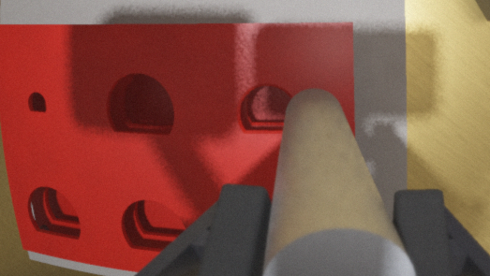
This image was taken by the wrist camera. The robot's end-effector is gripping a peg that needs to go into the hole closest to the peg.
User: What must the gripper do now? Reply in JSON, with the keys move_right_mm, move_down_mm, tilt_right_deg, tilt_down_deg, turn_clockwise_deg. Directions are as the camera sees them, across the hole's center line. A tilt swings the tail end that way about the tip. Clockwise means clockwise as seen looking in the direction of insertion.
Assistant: {"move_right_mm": -16.6, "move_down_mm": 0.1, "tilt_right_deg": -3, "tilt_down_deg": -3, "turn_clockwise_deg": -1}
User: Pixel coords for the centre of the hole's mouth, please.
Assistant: [267, 114]
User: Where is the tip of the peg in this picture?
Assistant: [314, 116]
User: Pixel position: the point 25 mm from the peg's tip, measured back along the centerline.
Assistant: [316, 136]
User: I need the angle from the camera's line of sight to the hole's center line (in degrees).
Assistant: 13
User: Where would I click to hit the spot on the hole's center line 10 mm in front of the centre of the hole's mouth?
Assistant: [263, 120]
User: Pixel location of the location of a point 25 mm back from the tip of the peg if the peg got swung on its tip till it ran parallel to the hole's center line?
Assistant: [312, 132]
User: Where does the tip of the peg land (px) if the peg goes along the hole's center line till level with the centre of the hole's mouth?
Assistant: [314, 114]
